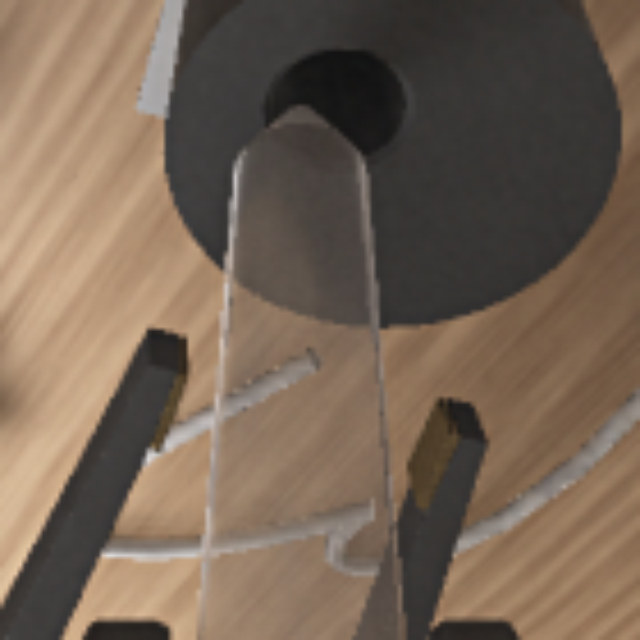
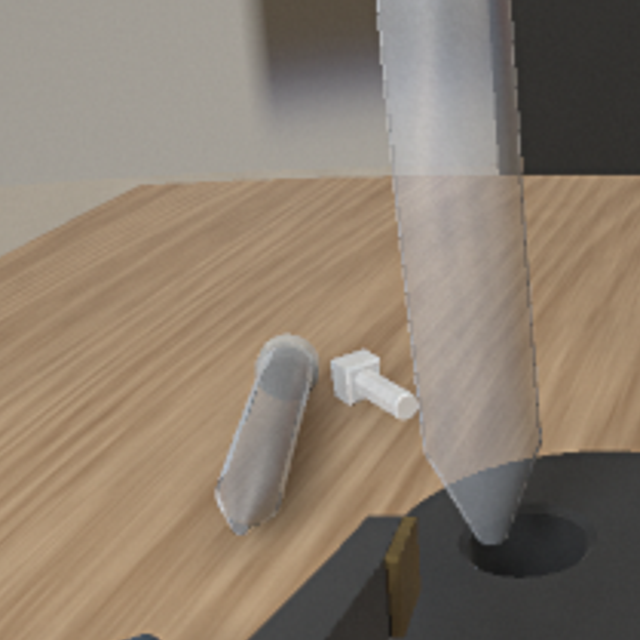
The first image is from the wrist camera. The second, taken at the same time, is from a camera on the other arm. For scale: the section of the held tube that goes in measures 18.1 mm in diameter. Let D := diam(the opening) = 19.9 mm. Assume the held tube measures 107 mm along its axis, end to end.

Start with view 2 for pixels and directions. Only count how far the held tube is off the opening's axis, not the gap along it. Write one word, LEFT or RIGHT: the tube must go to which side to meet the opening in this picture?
RIGHT
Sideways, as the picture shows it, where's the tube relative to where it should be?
Too far left
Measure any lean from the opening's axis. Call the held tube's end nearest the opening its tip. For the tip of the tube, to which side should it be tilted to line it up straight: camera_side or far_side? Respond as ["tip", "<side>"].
["tip", "far_side"]
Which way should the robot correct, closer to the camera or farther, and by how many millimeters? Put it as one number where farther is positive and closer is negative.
+2 mm
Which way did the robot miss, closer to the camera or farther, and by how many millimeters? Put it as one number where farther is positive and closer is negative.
-2 mm
